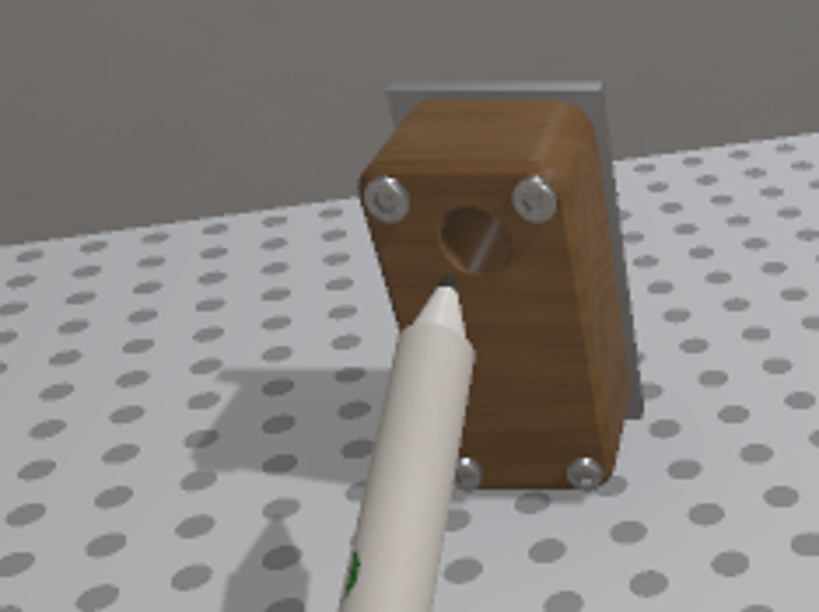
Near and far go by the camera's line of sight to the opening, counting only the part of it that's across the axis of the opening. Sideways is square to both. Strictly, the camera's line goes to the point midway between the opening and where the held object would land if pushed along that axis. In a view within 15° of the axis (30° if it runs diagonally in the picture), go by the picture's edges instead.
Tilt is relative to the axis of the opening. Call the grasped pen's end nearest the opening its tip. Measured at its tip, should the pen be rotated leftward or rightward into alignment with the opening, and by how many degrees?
Rightward, 11°

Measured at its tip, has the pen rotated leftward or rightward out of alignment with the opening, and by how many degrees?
Leftward, 11°

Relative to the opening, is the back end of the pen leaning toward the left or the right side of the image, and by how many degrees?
Toward the right side, 11 degrees

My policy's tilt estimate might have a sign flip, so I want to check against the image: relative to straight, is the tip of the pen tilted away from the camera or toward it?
The tip is tilted toward the camera.

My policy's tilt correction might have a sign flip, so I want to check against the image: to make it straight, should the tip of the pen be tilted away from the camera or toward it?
The tip should be tilted away from the camera.

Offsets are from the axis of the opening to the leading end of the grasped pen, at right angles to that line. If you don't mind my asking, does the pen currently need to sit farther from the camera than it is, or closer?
farther

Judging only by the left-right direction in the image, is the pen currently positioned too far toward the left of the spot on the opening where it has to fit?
Yes
